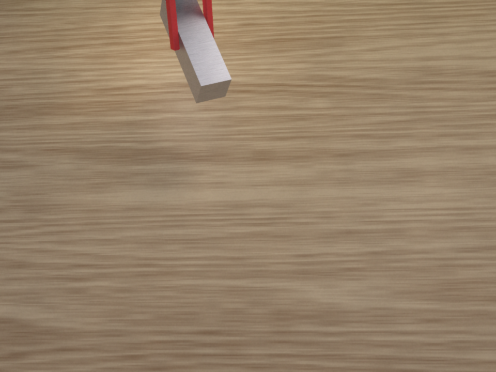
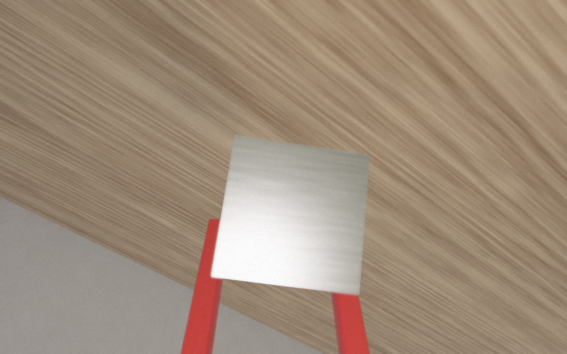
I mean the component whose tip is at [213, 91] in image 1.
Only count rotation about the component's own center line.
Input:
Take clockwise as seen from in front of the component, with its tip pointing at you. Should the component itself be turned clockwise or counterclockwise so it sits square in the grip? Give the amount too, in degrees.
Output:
7° clockwise
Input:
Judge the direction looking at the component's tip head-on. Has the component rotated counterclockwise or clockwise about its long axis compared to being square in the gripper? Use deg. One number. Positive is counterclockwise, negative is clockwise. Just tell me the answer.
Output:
7
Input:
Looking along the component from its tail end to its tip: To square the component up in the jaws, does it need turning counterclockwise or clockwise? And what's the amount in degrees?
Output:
7° counterclockwise
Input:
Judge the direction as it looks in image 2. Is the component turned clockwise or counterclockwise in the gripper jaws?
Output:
clockwise
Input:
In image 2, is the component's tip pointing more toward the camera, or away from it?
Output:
away
